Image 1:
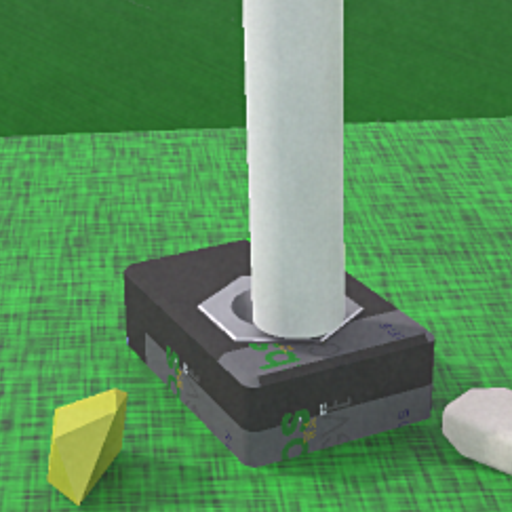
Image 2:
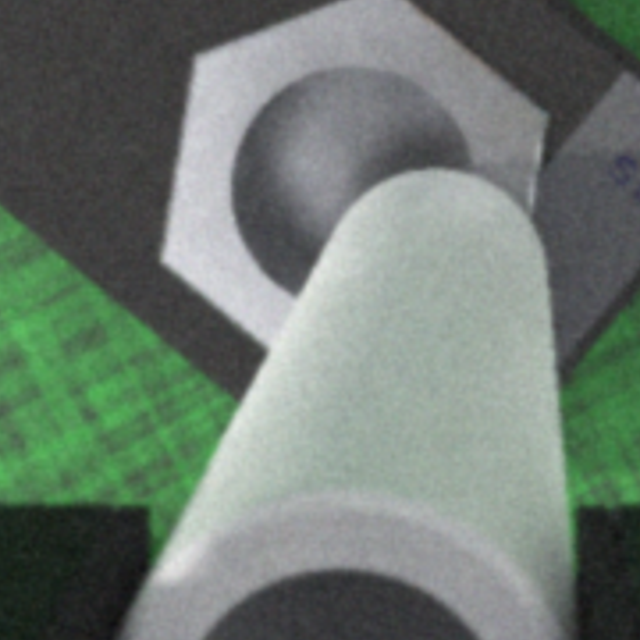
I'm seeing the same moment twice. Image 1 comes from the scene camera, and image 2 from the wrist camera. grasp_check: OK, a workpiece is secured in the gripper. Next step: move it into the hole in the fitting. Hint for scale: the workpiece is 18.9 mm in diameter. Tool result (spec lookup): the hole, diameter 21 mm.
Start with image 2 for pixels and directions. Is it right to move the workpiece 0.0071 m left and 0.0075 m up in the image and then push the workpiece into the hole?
Yes. It's already straight, so go ahead.

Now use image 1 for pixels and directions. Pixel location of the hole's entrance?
(279, 306)

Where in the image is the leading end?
(298, 316)

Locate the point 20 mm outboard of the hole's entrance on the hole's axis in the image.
(280, 220)

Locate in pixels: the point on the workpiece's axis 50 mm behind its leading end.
(294, 88)

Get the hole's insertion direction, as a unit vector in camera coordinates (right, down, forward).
[0.03, 0.92, 0.40]

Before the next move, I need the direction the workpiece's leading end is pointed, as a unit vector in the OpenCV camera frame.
[0.05, 0.91, 0.41]

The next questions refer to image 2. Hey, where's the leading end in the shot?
(435, 281)

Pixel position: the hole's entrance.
(353, 188)

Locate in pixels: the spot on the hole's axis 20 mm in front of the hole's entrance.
(338, 218)

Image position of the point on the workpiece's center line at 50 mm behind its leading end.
(405, 425)

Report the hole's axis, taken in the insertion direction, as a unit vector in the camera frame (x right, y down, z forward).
[0.00, 0.02, 1.00]

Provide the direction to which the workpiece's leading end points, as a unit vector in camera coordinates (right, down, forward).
[0.02, 0.00, 1.00]

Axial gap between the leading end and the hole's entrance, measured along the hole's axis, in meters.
0.0023 m

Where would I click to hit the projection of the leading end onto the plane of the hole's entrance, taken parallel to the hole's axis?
(435, 276)

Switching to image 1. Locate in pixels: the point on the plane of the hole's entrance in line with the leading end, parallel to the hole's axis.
(298, 326)

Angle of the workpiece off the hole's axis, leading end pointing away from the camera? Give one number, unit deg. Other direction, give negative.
1

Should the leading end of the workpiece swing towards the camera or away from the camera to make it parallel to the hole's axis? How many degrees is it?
towards, 1°
